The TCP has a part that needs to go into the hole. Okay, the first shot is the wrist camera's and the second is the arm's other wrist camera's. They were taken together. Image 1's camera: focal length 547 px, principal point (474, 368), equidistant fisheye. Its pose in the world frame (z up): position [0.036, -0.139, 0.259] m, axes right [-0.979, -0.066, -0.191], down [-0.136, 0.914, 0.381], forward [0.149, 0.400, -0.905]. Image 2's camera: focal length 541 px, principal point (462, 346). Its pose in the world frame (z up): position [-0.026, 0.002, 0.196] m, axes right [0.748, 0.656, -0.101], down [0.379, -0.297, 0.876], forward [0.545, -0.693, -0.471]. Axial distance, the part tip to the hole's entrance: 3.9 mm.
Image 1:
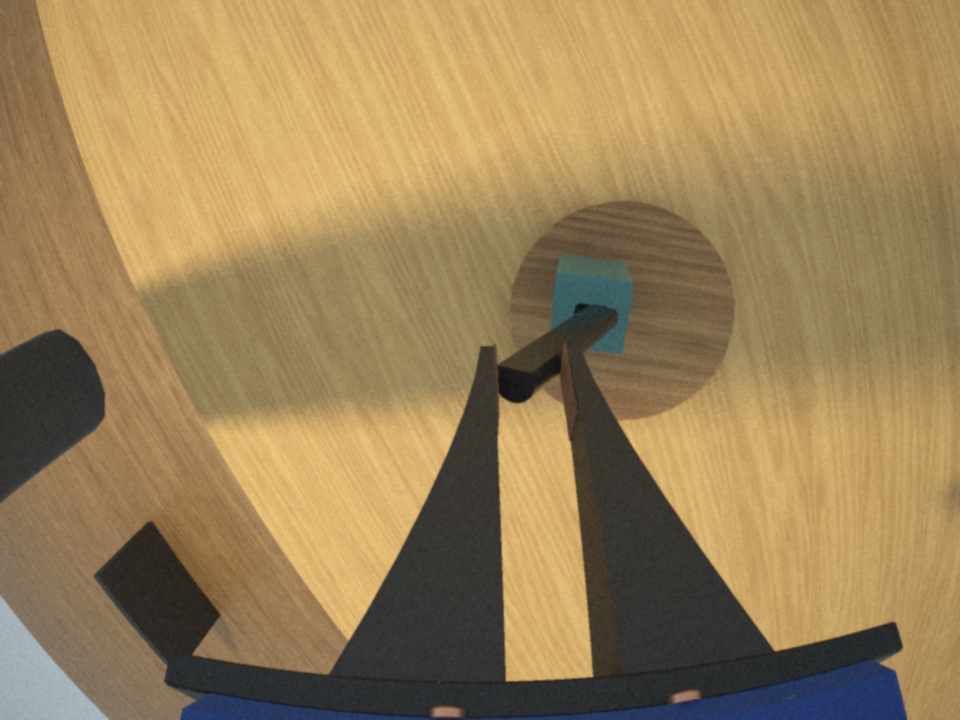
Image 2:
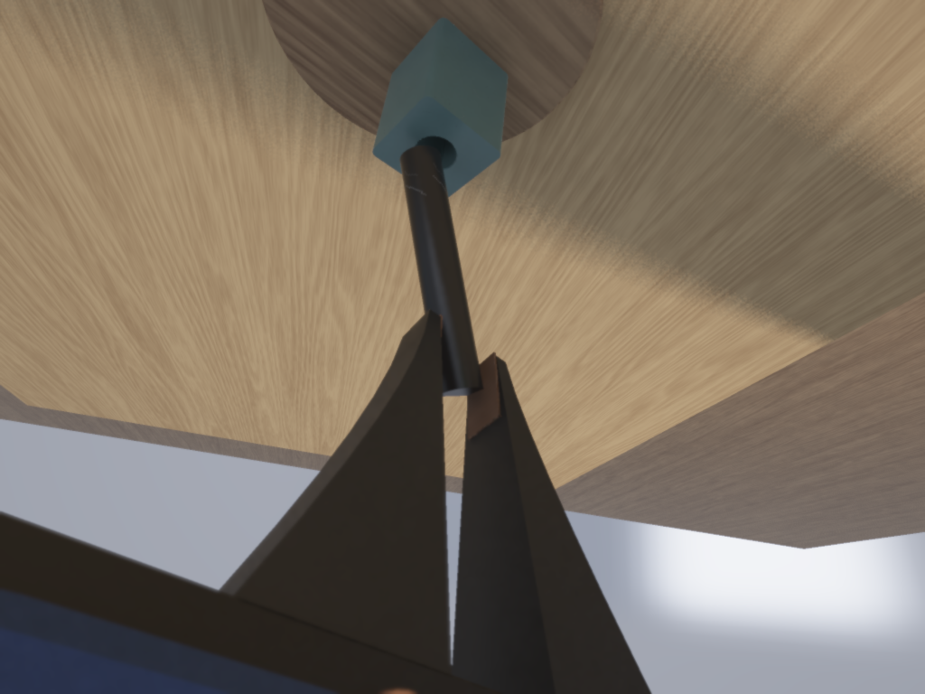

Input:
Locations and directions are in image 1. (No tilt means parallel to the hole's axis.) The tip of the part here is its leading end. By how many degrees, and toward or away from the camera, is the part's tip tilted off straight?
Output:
3.9 degrees, away from the camera.
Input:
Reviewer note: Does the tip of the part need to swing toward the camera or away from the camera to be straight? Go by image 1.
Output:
The tip needs to swing 3.9° toward the camera.
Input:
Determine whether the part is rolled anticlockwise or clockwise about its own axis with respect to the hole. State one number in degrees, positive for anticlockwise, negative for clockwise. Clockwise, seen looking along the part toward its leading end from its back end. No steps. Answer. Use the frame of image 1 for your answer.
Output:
3.5
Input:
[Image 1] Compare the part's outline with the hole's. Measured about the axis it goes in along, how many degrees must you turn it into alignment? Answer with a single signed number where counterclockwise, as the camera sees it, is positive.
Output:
-3.5 degrees
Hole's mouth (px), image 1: (590, 314)
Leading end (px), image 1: (602, 315)
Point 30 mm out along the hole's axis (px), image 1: (591, 345)
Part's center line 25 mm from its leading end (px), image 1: (574, 336)
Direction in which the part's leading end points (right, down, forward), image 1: [0.52, -0.32, 0.79]
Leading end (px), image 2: (420, 158)
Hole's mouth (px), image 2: (435, 153)
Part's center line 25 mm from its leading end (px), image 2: (435, 245)
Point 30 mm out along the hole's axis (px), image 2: (420, 242)
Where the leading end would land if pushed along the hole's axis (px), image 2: (422, 147)
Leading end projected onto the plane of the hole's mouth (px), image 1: (601, 312)
